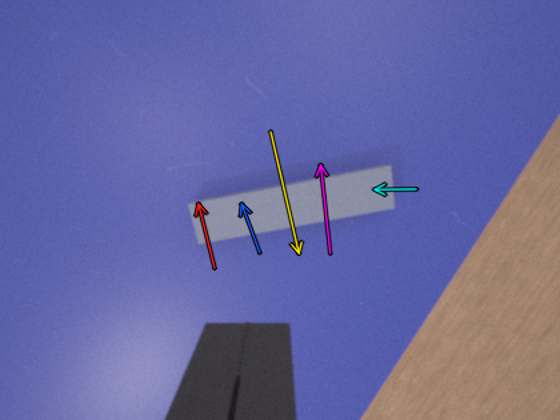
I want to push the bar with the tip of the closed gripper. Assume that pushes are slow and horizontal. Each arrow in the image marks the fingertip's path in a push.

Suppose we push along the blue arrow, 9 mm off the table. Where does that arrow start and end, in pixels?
From (259, 253) to (241, 204)

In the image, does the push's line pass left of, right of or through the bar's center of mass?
Left of it

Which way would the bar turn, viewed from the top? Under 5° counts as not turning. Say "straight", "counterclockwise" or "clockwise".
clockwise
